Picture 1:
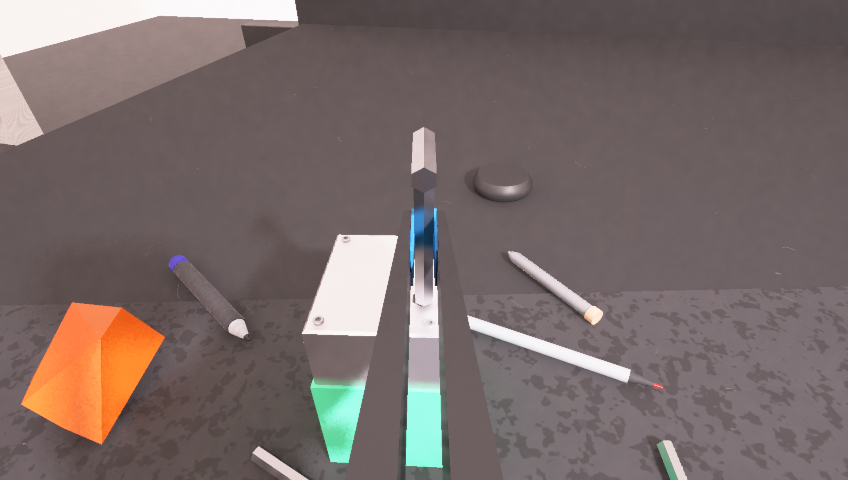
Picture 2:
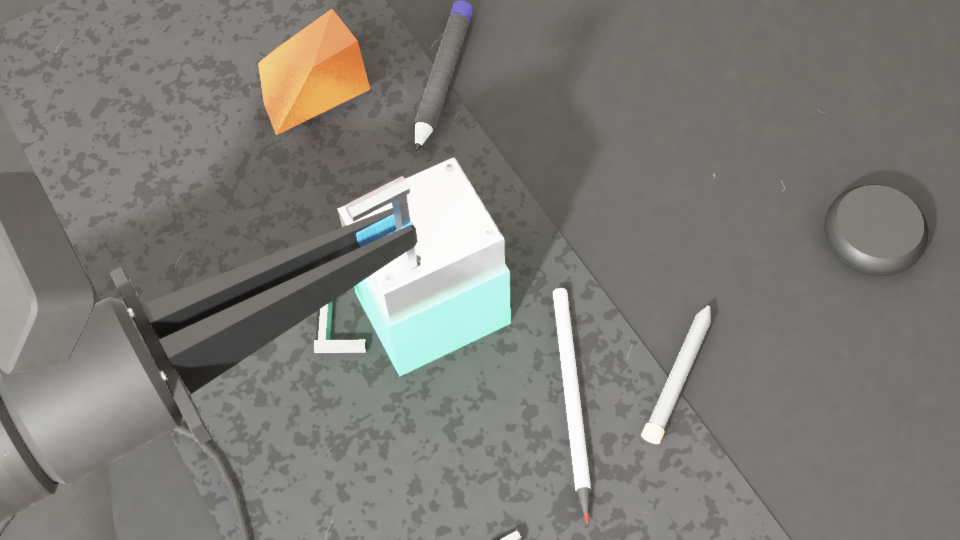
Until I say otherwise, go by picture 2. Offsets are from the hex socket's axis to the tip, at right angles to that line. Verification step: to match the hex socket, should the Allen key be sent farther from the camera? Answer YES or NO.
YES
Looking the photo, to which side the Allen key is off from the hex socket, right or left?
Left
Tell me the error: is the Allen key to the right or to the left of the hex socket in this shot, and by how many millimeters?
To the left, 2 millimeters
